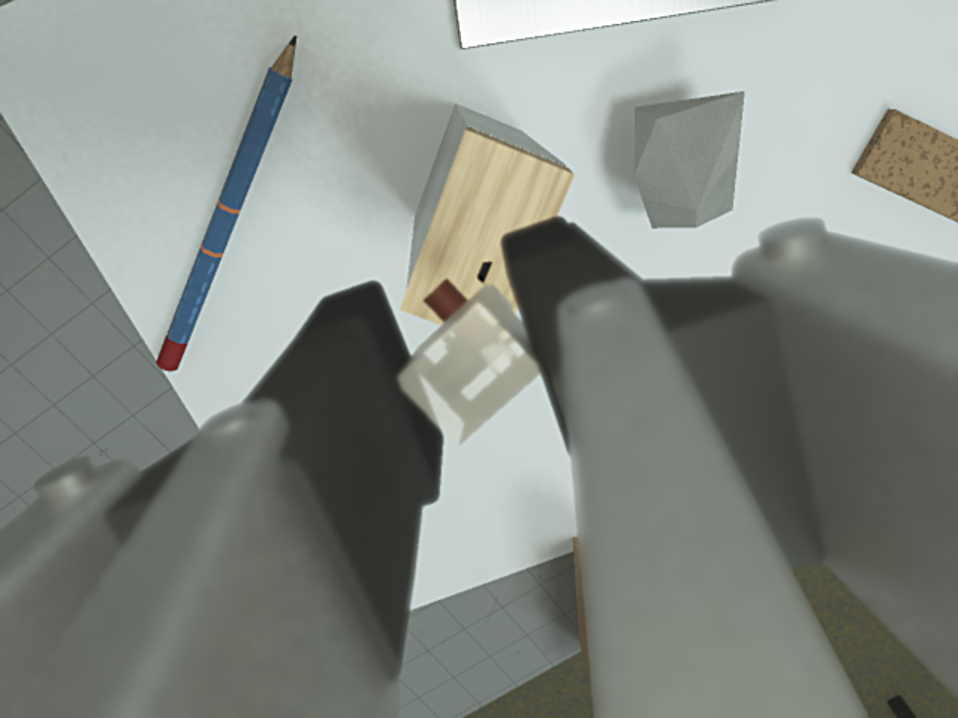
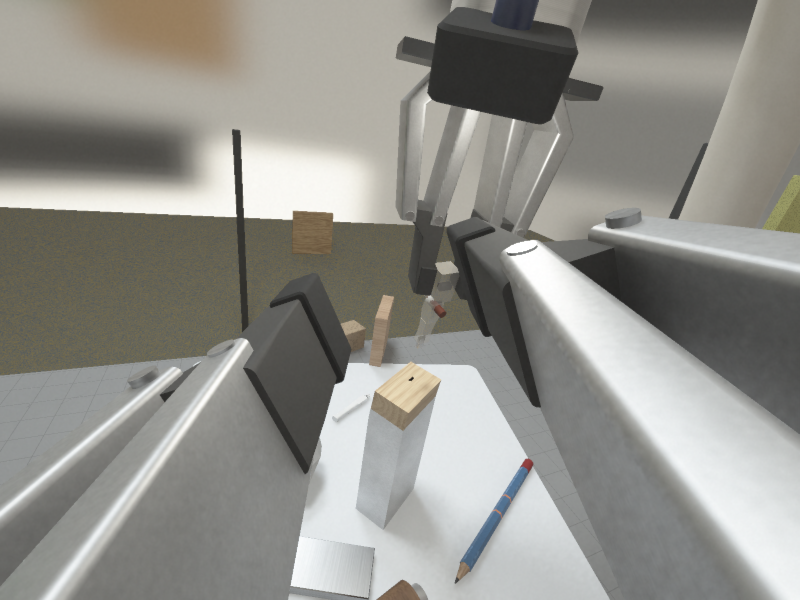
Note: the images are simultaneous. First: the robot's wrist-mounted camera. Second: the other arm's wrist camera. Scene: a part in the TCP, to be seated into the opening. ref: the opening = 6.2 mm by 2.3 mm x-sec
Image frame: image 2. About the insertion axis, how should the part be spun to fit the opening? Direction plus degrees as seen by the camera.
CCW 25°

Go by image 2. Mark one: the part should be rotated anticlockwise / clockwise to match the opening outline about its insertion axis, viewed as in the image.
anticlockwise

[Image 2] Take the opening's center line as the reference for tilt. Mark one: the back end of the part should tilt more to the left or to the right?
left

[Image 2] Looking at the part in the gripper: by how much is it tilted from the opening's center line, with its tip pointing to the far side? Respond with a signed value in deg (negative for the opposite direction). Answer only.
+9
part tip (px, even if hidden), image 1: (489, 305)
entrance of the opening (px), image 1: (483, 271)
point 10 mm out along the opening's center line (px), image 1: (483, 281)
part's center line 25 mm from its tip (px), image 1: (483, 323)
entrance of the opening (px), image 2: (411, 379)
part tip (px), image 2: (419, 346)
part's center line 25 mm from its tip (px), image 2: (428, 320)
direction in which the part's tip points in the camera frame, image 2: [-0.21, 0.78, 0.59]
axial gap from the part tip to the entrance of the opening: 28.9 mm
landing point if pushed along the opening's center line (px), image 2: (409, 378)
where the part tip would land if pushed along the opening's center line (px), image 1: (489, 272)

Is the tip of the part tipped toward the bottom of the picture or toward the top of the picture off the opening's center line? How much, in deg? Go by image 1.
9° down
